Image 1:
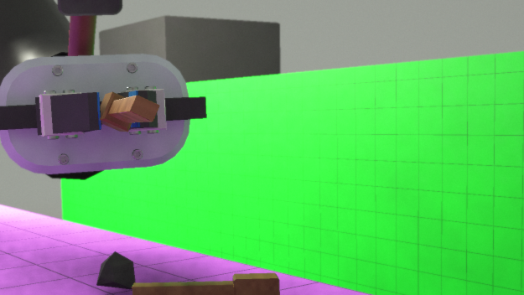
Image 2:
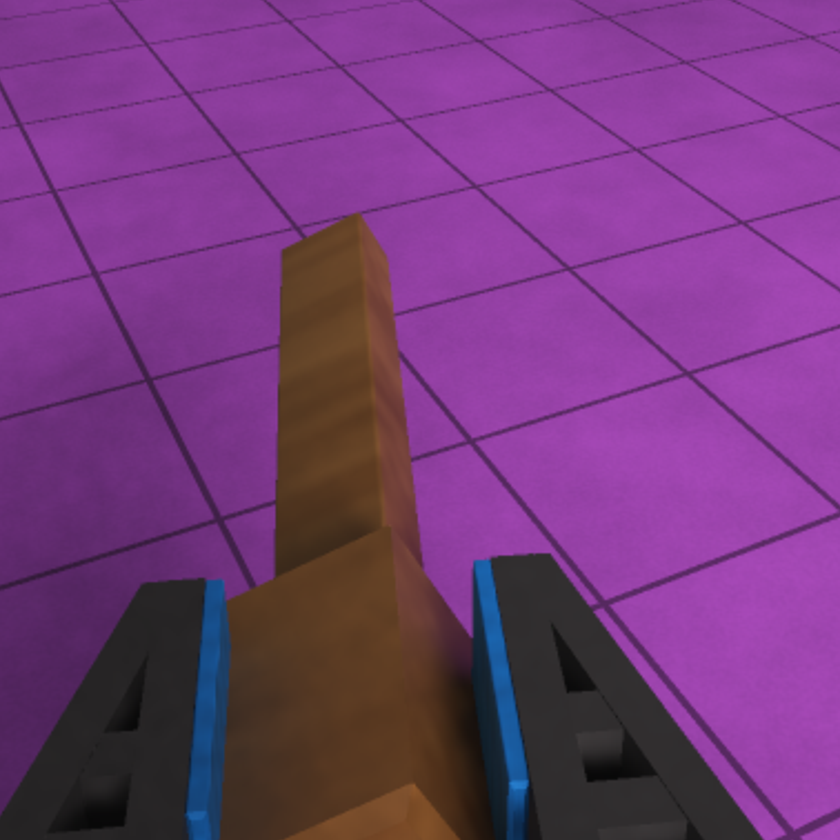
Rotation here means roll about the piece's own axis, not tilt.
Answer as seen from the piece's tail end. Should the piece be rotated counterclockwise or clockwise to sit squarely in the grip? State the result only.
clockwise
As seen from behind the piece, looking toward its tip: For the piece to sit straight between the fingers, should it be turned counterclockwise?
no
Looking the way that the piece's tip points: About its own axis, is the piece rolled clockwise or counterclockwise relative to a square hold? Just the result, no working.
counterclockwise
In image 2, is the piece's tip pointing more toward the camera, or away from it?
away
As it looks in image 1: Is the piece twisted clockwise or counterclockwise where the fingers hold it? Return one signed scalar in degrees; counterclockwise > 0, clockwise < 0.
-27
